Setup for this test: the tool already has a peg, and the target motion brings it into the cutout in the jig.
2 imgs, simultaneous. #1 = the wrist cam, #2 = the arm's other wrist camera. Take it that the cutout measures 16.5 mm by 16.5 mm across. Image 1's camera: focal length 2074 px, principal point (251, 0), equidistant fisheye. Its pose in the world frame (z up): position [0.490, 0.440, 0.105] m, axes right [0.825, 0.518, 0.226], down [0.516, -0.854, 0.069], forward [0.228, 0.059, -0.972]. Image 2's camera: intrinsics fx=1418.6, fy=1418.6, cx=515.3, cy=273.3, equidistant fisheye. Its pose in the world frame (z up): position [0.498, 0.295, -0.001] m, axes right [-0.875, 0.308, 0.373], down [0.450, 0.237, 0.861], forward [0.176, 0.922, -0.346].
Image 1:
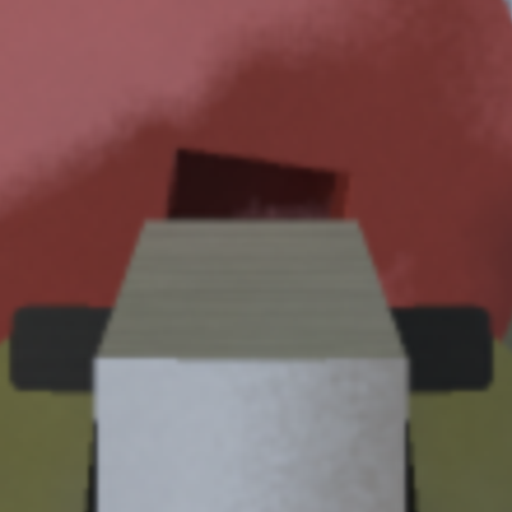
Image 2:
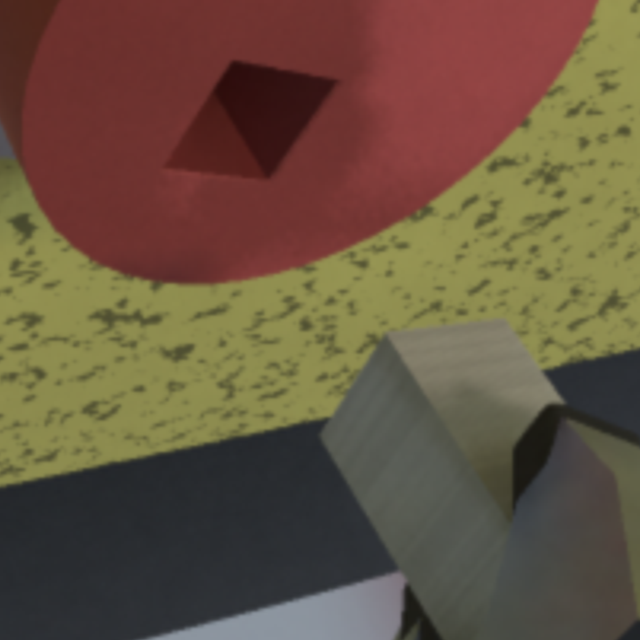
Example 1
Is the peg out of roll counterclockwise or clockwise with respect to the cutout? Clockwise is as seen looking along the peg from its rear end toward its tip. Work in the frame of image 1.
counterclockwise

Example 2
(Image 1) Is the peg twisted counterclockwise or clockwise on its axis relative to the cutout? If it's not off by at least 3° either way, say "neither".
counterclockwise
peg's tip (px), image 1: (251, 324)
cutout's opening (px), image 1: (251, 247)
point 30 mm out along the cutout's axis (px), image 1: (251, 304)
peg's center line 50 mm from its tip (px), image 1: (251, 504)
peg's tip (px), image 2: (412, 376)
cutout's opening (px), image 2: (252, 125)
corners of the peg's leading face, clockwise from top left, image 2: (385, 332), (504, 317), (435, 415), (319, 435)
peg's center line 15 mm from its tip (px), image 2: (486, 491)
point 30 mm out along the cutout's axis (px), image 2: (371, 315)
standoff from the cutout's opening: 38.6 mm
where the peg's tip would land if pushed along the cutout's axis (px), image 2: (252, 125)
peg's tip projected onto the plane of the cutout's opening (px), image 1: (251, 246)
